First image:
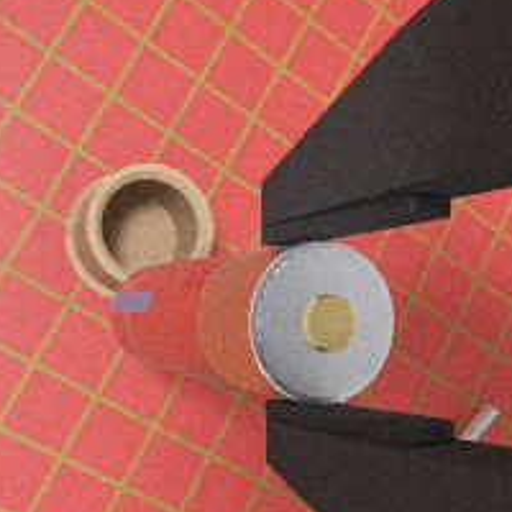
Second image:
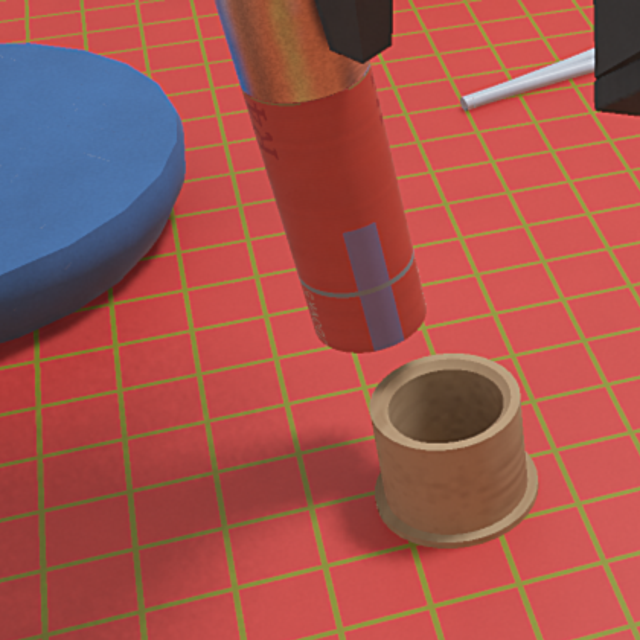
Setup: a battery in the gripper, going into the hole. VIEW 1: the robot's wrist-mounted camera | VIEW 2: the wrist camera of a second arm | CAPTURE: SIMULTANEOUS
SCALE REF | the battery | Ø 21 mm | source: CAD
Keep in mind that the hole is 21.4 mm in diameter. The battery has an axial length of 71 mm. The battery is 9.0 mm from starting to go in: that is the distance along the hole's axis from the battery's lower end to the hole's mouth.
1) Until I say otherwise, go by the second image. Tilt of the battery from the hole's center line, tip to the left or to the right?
Right
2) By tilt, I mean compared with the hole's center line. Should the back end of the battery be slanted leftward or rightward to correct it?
It should be slanted rightward.
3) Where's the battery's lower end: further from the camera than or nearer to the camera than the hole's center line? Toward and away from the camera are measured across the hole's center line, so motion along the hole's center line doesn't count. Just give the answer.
Further
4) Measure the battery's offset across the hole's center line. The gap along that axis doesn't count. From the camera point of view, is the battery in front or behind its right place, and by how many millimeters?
Behind, 15.9 mm
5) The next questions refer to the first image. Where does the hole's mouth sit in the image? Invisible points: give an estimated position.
(152, 227)
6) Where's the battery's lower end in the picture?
(161, 315)
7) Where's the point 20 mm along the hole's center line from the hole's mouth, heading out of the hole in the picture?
(175, 214)
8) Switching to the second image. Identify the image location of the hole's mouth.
(445, 399)
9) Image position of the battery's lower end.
(371, 318)
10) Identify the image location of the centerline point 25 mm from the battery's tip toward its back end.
(341, 206)
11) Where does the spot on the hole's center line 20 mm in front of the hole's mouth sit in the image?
(433, 312)
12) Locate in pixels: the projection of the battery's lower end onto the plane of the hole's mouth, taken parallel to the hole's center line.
(377, 356)
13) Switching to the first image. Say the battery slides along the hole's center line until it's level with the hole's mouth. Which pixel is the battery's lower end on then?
(151, 316)
